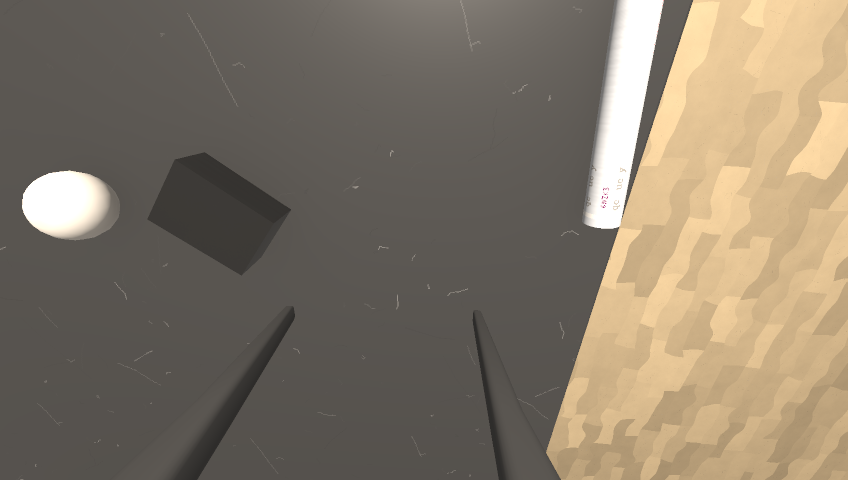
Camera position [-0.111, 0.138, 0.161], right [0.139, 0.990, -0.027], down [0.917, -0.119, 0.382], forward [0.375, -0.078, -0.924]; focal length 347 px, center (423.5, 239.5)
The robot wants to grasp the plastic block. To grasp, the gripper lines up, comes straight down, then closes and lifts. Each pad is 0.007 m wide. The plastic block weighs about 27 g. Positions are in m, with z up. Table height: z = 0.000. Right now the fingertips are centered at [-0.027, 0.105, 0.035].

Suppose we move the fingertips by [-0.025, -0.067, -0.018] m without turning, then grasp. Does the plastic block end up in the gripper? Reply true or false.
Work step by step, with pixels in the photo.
Open fingertips: [156, 259] and [320, 263]
Their height above the table: 0.017 m
Way in: clear.
The fingers overlap it by 0.003 m from their tips.
They meet a corner or a slope.
That's too steep for friction to hold.
Answer: false

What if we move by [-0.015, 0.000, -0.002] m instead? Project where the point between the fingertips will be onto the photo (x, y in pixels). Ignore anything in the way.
[377, 280]

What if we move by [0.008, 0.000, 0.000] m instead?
[386, 329]
